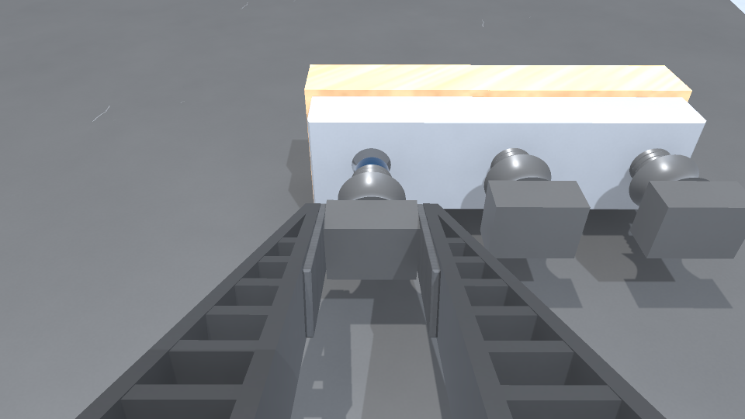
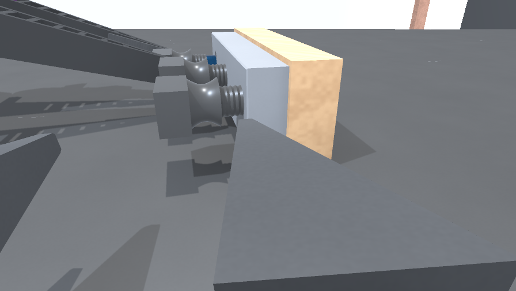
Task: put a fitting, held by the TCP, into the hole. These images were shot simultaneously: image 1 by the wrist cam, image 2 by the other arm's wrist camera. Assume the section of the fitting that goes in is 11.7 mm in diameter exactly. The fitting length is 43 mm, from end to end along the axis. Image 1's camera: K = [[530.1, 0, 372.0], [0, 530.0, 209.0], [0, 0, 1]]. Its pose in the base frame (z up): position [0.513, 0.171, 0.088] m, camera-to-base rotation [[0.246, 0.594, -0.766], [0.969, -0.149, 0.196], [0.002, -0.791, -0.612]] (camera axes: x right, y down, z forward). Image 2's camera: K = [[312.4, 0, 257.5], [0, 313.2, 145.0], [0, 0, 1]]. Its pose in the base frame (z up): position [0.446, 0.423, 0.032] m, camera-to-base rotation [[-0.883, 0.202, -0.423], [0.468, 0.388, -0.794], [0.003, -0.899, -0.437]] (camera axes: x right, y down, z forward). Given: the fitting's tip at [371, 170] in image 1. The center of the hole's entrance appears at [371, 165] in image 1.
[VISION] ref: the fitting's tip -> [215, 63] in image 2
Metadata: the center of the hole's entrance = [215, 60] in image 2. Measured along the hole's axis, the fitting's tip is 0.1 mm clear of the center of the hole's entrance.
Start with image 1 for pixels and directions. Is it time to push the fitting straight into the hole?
No. Move the fitting 2 mm toward the camera. Then push it straight in.
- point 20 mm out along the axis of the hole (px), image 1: [371, 200]
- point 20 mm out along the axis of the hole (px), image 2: [187, 61]
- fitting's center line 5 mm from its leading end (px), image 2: [208, 63]
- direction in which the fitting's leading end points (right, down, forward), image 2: [0.97, -0.10, 0.21]
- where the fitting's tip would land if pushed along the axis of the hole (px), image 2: [216, 63]
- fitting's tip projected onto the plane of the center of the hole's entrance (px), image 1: [371, 170]
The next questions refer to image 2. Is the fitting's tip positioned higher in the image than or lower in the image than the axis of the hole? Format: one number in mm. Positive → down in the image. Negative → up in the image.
2
